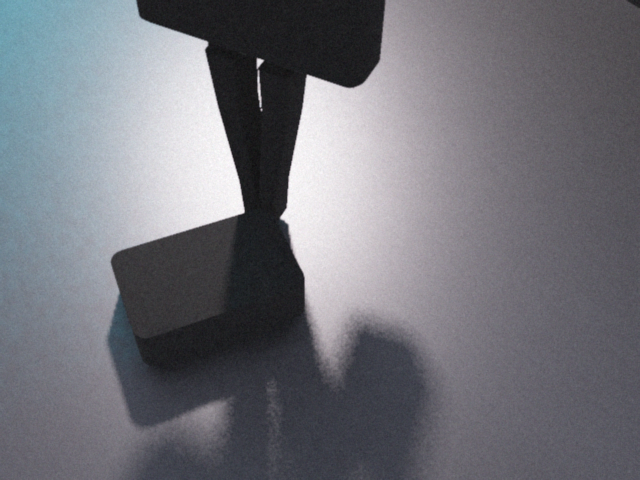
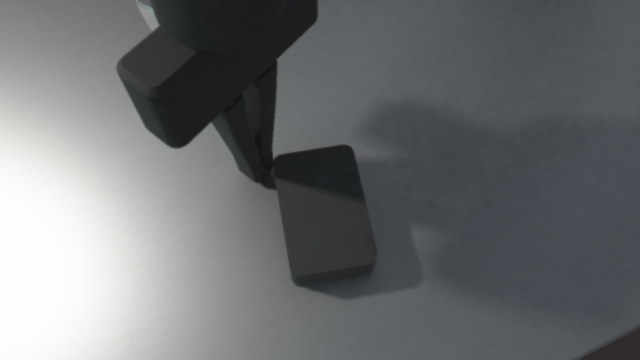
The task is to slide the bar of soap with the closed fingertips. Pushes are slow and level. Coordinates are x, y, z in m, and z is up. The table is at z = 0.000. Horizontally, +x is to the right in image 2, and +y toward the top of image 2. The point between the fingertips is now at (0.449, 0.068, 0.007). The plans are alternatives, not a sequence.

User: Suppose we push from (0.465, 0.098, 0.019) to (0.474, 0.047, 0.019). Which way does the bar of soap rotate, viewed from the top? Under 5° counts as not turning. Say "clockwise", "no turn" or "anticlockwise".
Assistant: anticlockwise

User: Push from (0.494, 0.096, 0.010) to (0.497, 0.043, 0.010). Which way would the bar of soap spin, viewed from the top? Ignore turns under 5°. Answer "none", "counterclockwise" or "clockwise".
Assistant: none

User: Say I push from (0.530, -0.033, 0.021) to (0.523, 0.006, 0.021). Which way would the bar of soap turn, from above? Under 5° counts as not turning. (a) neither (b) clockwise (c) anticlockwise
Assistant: c

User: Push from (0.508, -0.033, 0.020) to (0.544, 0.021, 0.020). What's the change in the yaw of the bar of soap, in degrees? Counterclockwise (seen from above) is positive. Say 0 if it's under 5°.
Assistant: 37

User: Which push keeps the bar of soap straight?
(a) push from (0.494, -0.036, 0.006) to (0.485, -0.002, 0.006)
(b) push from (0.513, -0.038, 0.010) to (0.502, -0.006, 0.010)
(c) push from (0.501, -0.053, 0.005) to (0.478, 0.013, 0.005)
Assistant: (b)

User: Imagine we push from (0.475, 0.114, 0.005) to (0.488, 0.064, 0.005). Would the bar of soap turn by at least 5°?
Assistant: No.
